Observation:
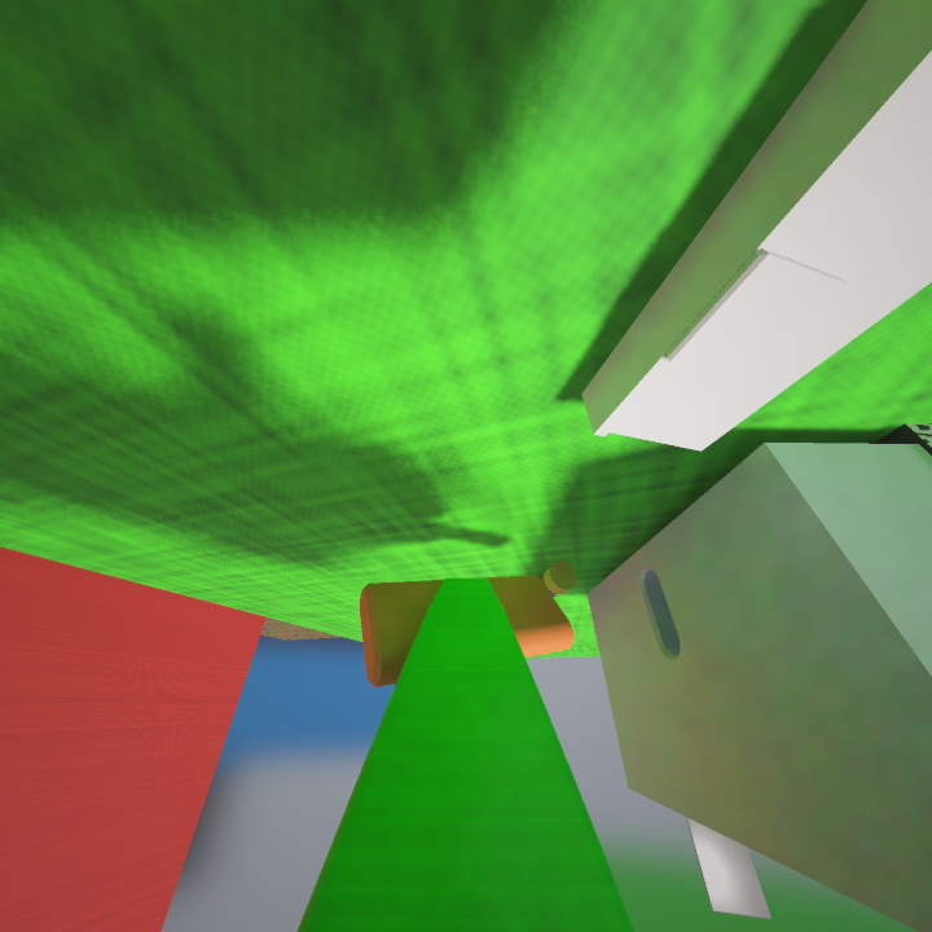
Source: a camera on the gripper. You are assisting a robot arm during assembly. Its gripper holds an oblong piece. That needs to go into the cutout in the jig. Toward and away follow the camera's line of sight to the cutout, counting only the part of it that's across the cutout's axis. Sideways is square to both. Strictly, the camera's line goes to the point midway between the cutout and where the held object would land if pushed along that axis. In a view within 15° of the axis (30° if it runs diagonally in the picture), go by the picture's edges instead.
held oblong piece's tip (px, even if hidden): (550, 609)
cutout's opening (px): (657, 610)
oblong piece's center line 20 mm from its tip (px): (488, 616)
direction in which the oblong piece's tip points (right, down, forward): [0.88, 0.12, 0.47]
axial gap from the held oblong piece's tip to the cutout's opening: 29.6 mm
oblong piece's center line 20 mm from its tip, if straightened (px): (477, 609)
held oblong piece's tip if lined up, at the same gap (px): (550, 609)
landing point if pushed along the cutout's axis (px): (657, 609)

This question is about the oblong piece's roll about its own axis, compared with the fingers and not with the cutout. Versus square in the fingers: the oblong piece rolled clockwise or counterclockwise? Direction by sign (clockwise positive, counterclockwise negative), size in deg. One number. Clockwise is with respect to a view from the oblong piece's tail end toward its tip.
3

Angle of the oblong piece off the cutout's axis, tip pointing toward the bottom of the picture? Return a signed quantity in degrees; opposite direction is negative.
-5

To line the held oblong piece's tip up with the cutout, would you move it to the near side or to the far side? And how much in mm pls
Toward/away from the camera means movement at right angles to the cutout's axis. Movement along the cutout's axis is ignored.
0.0 mm

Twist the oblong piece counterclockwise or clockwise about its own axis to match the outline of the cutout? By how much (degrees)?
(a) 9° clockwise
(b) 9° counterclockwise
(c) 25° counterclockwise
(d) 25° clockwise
d

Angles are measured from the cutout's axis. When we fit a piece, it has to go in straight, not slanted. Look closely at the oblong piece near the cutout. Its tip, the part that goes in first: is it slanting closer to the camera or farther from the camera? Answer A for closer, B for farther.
B

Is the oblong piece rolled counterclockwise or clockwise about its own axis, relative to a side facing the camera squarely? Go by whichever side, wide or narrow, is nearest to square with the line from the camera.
counterclockwise
